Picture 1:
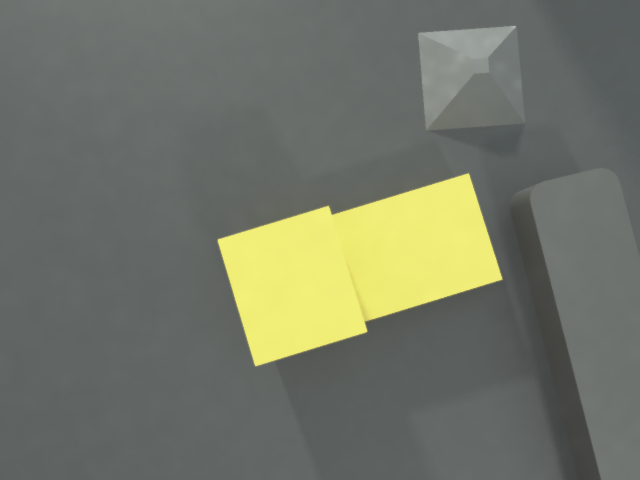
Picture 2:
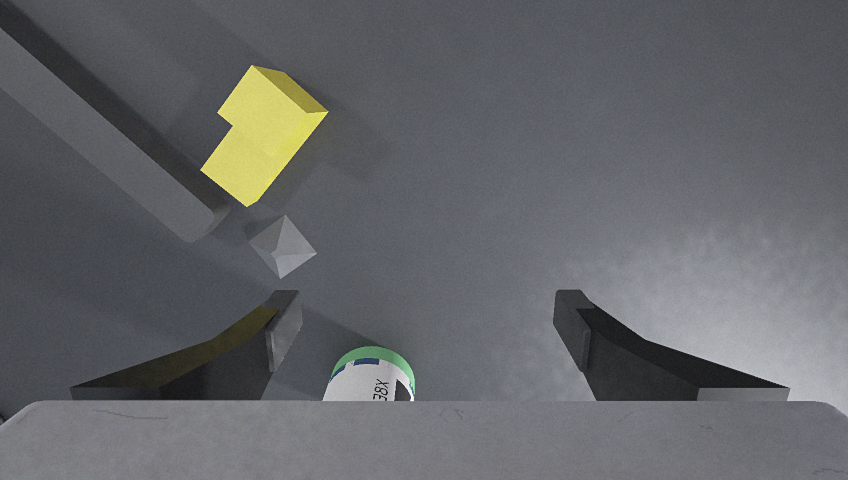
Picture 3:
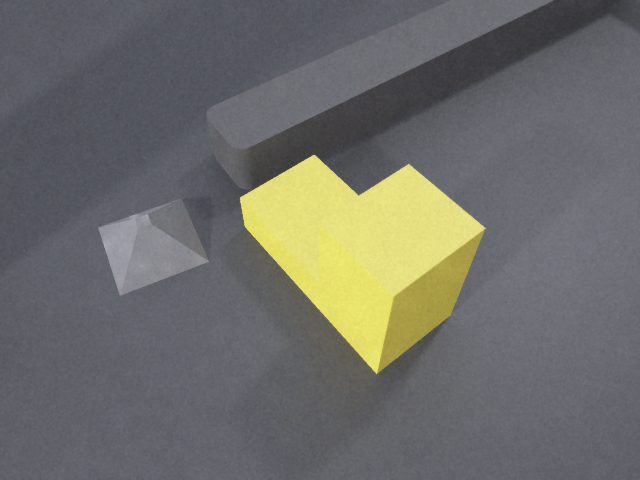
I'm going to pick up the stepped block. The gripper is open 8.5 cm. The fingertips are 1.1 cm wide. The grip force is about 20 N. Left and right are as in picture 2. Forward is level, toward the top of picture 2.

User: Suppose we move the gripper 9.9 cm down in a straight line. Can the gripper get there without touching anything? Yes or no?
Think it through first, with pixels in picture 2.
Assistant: Path of the gripper's tip: (427, 307) to (427, 227)
Height above the table: 13.8 cm to 3.9 cm
Nothing is in the way.
Answer: Yes
